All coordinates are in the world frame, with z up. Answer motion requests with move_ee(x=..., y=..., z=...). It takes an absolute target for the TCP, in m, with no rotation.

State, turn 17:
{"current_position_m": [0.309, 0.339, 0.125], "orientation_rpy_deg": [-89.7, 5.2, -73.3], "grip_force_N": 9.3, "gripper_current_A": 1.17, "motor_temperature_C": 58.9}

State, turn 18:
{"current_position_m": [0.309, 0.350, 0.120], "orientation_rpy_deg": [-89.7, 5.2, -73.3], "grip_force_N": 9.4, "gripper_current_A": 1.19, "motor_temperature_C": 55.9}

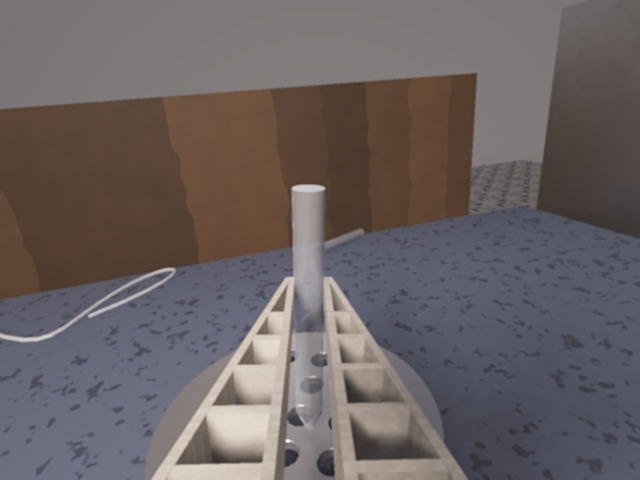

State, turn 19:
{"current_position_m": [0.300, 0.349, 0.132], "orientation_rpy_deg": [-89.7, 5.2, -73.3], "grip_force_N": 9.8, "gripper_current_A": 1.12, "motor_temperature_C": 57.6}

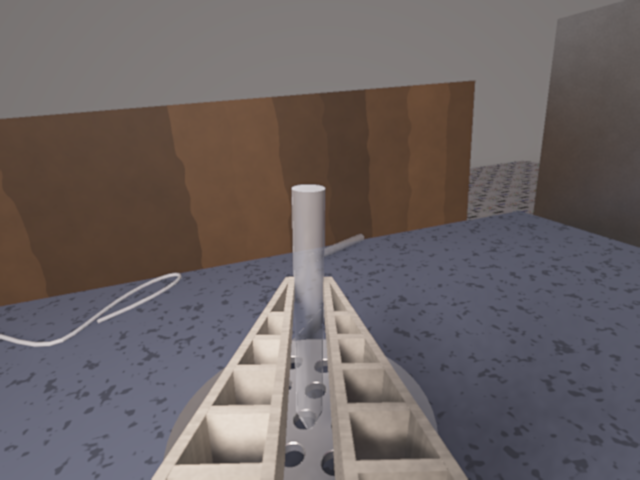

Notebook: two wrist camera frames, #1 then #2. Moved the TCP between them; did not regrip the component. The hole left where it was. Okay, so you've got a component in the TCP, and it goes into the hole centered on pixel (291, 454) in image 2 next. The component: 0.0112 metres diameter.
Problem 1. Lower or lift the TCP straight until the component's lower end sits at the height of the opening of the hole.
move_ee(x=0.300, y=0.349, z=0.117)

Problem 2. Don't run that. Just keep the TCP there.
move_ee(x=0.300, y=0.349, z=0.132)

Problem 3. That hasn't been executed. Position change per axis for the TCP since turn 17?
[-0.009, 0.010, 0.007]
